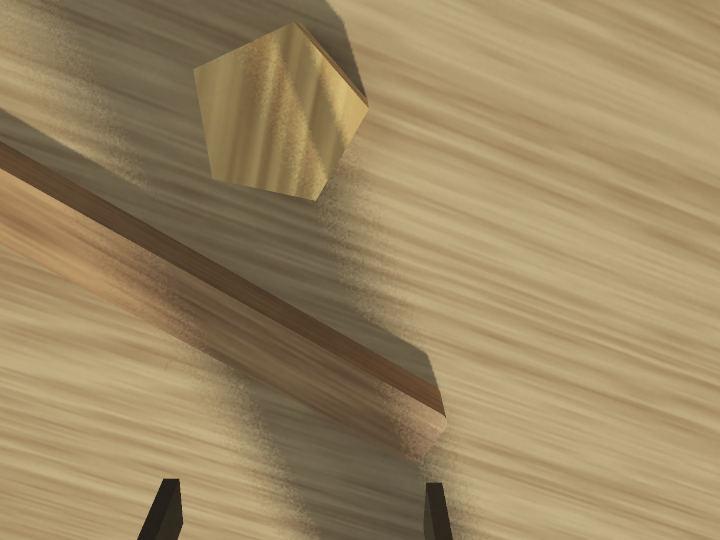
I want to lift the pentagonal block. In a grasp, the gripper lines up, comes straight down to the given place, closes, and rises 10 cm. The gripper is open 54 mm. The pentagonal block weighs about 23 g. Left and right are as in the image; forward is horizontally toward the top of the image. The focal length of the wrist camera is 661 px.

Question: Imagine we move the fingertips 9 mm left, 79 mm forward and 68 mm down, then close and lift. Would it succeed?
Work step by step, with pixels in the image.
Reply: Open fingertips: [184, 104] and [378, 108]
Their height above the table: 21 mm
Way in: clear.
The fingers overlap it by 5 mm from their tips.
Width at the pads: 46 mm
Once gripped, the pads press on it head-on.
Weight: about 23 g
Center of mass: [281, 112], 3 mm horizontally from the middle of where it's gripped
The pads can hold that.
Answer: Yes

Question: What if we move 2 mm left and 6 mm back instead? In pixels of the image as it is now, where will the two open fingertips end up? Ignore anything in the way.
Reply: [173, 521] and [413, 524]
